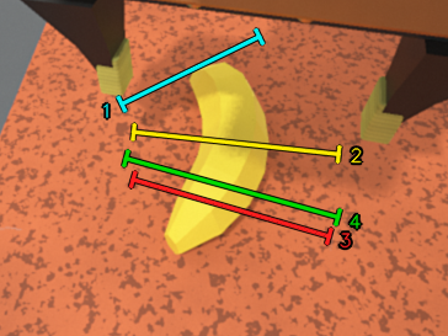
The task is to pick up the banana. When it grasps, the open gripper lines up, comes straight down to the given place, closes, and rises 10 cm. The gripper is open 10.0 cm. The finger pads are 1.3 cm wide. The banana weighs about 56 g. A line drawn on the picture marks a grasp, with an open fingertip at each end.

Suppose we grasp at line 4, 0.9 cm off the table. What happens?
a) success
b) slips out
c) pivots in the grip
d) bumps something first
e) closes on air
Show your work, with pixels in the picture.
Open fingertips: (126, 158) and (337, 217)
Way in: clear.
The fingers overlap it by 1.8 cm from their tips.
Width at the pads: 3.1 cm
Once gripped, the pads press on it head-on.
Weight: about 56 g
Center of mass: (224, 139), 2.6 cm horizontally from the middle of where it's gripped
The pads can hold that.
Answer: a
